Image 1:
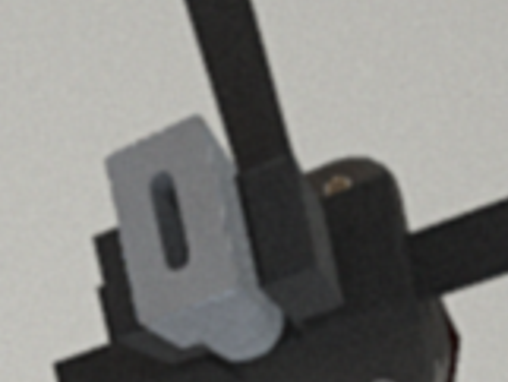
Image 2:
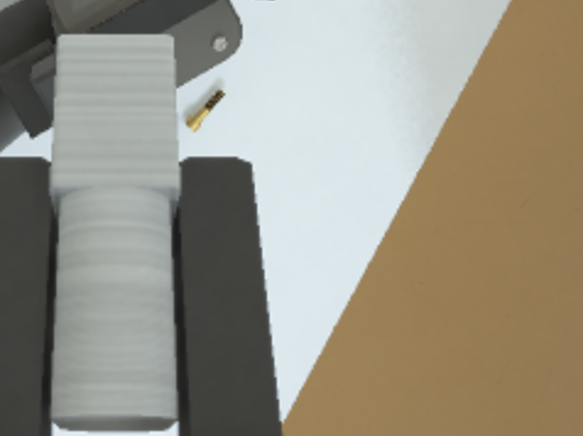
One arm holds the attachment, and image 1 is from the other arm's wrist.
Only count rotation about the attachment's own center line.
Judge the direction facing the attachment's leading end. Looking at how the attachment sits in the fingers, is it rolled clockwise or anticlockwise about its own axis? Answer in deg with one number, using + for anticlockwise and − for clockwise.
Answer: 0
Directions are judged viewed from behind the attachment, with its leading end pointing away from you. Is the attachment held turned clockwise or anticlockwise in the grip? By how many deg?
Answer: 0 degrees
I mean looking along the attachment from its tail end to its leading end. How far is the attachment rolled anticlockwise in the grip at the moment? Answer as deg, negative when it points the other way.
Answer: 0
